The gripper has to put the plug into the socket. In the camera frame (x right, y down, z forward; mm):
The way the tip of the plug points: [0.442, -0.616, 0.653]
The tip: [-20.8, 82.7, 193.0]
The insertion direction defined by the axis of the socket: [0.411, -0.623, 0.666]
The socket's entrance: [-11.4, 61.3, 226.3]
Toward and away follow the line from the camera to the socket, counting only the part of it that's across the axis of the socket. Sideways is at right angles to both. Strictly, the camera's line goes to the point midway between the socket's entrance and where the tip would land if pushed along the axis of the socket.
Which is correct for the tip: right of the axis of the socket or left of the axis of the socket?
Right
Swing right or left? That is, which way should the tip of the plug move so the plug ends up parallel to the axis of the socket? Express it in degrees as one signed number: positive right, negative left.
-2
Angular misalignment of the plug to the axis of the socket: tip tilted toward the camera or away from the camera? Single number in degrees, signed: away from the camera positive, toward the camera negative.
-1
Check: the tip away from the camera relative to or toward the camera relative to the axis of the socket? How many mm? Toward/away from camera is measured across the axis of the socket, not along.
Toward, 9 mm
